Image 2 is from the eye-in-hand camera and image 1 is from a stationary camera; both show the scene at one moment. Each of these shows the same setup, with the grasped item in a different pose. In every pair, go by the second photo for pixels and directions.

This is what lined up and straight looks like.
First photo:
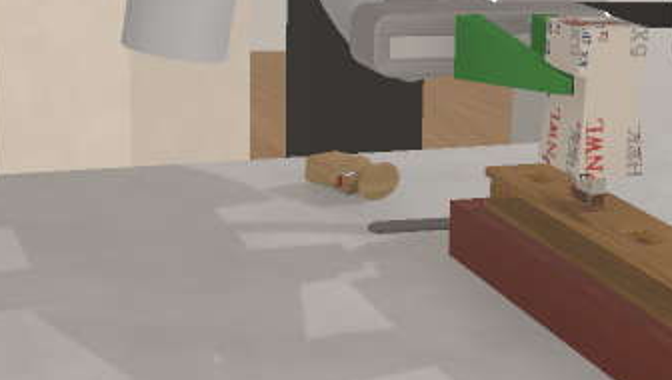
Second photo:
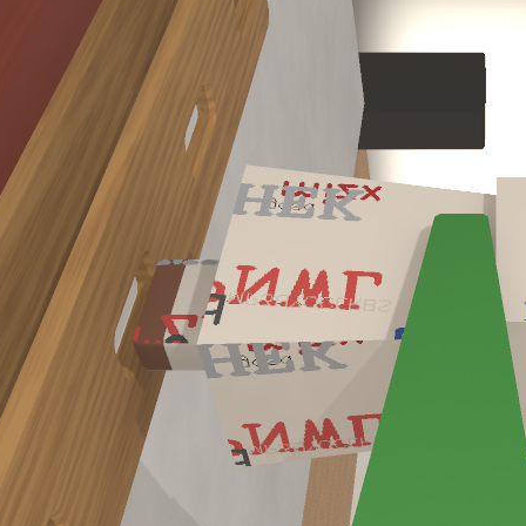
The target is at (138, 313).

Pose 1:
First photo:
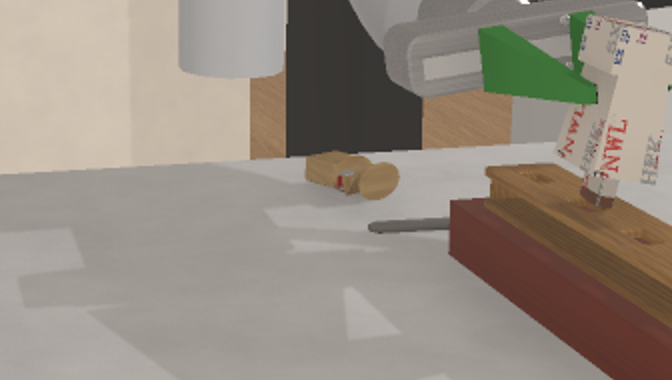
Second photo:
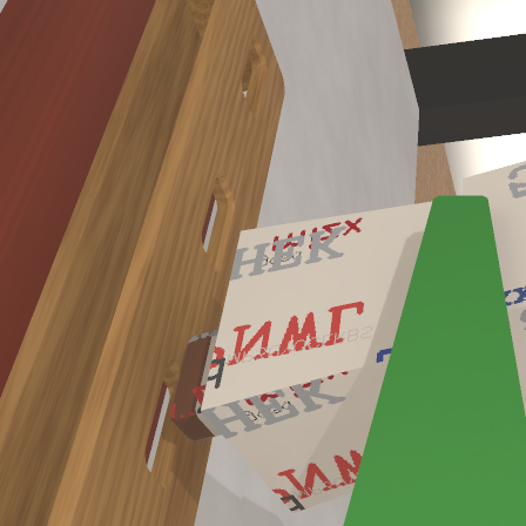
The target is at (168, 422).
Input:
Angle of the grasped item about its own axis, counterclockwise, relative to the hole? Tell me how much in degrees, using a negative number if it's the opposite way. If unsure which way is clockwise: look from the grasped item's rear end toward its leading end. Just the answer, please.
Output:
-2

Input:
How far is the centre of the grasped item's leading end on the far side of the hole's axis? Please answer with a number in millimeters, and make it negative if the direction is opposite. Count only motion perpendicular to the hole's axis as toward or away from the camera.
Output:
+3.6

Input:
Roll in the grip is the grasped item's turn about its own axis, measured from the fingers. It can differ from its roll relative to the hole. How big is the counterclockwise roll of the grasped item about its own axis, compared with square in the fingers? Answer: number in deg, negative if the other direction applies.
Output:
0

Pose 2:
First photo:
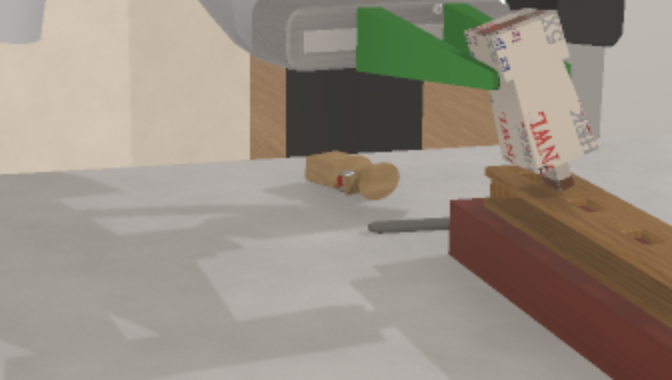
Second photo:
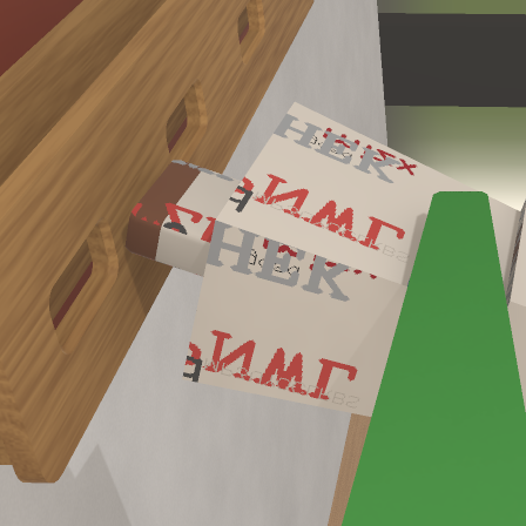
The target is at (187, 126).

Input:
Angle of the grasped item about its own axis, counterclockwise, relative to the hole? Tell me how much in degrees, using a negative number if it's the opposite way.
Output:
0

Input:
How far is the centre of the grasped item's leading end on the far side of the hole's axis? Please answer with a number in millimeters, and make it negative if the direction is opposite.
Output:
-24.2

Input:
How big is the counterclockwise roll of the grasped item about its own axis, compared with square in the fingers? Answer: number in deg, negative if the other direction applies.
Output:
-12

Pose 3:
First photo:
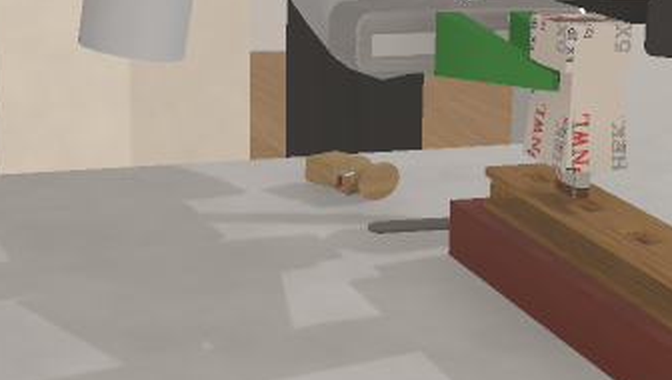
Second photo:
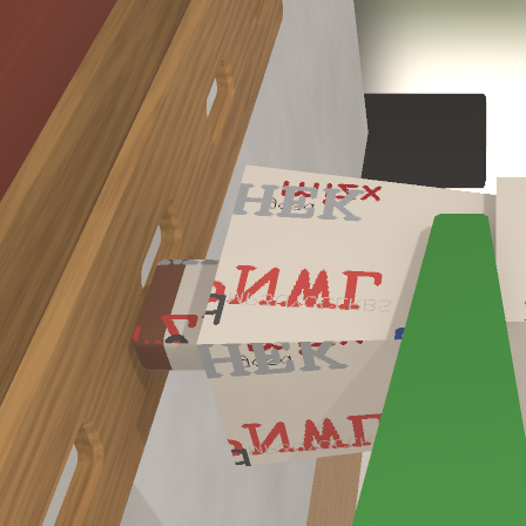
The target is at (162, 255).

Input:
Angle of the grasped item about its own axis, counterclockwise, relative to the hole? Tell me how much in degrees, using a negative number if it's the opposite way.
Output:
+3

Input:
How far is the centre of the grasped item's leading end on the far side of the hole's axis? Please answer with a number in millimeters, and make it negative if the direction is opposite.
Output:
-9.9

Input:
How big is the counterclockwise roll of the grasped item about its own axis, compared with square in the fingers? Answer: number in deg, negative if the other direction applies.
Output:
0

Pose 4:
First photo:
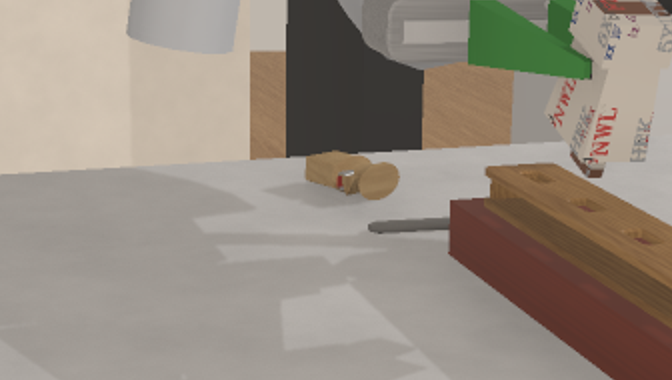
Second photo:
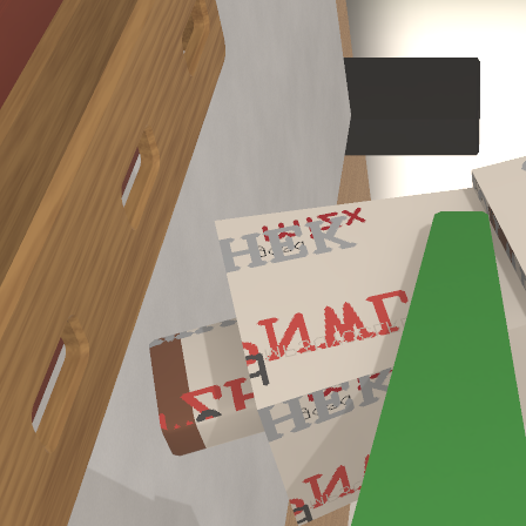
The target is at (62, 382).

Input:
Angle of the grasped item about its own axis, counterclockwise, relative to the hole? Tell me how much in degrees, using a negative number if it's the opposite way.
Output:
+1

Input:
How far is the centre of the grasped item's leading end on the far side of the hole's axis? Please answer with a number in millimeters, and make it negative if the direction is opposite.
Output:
-1.9

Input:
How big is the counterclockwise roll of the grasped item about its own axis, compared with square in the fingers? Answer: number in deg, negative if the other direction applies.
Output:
0
